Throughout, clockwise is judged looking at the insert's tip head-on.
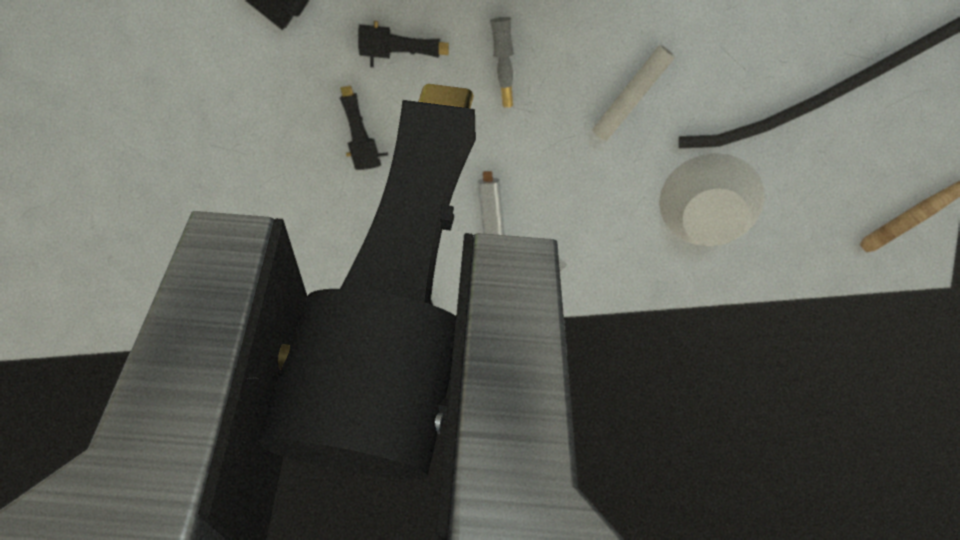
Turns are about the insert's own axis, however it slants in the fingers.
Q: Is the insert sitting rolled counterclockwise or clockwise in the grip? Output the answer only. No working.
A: Clockwise
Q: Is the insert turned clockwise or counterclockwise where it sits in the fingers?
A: Clockwise
